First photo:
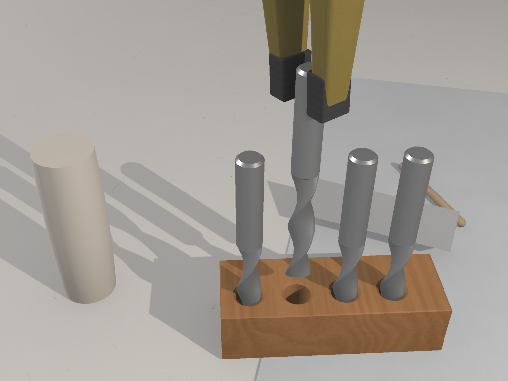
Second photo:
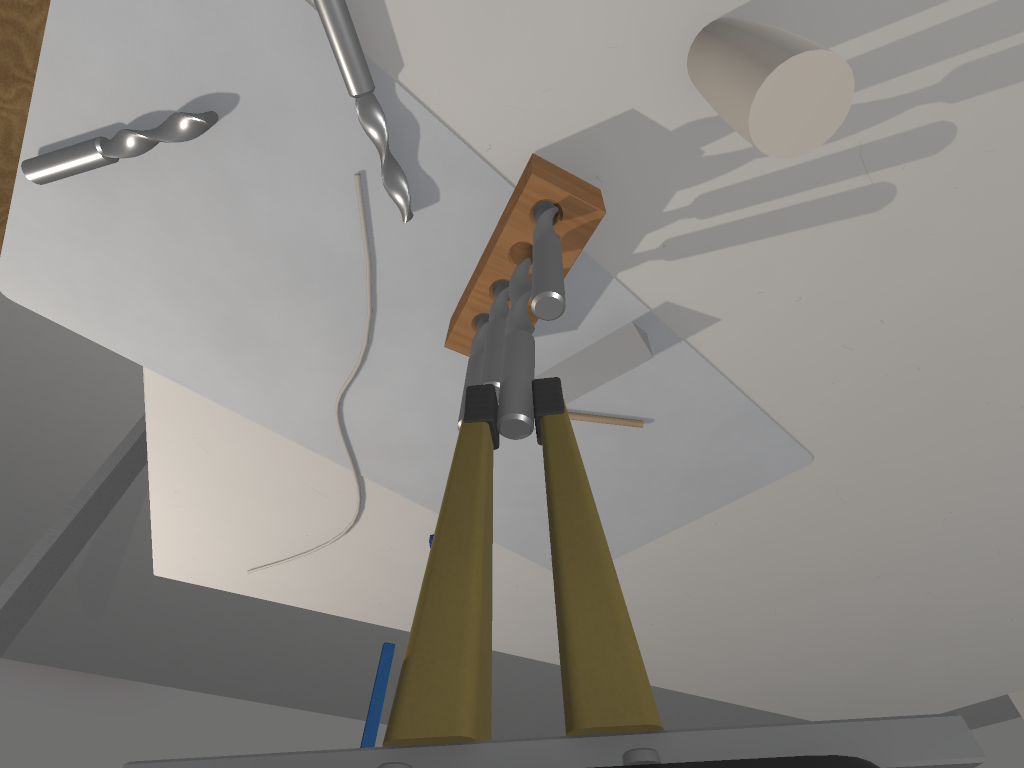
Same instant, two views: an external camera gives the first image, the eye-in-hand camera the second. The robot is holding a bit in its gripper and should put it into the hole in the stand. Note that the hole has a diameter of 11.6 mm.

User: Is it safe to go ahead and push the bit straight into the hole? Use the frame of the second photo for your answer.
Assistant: Yes. It's lined up and straight, so push it straight in.
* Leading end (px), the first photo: [297, 273]
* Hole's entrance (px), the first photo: [297, 292]
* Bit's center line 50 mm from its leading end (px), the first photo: [304, 175]
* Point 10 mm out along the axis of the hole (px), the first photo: [298, 275]
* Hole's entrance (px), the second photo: [523, 256]
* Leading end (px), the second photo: [523, 268]
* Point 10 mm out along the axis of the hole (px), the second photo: [523, 267]
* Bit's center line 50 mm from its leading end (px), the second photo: [519, 338]
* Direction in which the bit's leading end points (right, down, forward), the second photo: [0.04, -0.66, 0.75]
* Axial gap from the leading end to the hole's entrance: 11.4 mm
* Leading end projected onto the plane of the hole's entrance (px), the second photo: [523, 255]
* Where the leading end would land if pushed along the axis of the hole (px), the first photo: [296, 292]
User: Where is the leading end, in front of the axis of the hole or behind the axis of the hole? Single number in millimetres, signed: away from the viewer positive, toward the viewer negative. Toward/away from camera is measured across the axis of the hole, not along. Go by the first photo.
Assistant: -0.2
